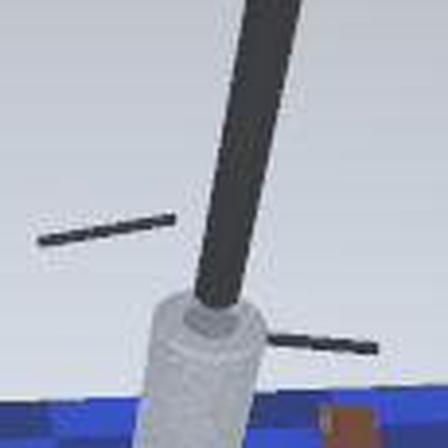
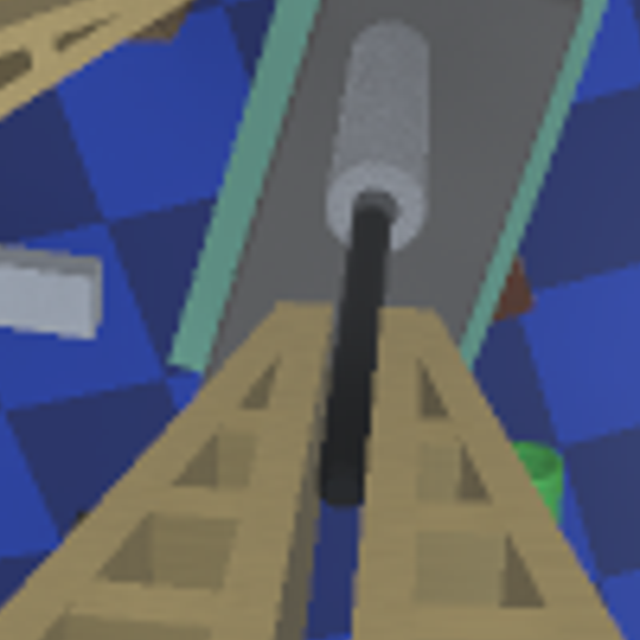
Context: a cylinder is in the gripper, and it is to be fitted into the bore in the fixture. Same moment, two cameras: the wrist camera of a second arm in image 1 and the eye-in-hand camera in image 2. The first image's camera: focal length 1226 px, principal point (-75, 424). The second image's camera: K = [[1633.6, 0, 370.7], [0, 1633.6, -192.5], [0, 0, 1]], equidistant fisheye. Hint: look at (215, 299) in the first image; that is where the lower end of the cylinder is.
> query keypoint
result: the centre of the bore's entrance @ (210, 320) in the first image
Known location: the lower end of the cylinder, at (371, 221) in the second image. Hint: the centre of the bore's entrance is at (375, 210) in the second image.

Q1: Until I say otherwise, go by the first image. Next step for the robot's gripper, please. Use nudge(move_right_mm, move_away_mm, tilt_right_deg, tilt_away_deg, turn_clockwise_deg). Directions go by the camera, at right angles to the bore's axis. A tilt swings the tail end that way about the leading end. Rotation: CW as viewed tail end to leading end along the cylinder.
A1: nudge(-0.1, 0.3, 0, 0, 0)
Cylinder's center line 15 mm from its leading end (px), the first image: (242, 161)
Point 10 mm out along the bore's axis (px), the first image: (227, 234)
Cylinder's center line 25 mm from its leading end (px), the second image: (359, 329)
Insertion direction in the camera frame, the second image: [0.04, -0.17, 0.98]
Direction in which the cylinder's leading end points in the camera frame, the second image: [0.04, -0.17, 0.98]
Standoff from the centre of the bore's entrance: 2.8 mm
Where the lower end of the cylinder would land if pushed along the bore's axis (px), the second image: (372, 211)
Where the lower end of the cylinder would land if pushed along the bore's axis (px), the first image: (210, 322)
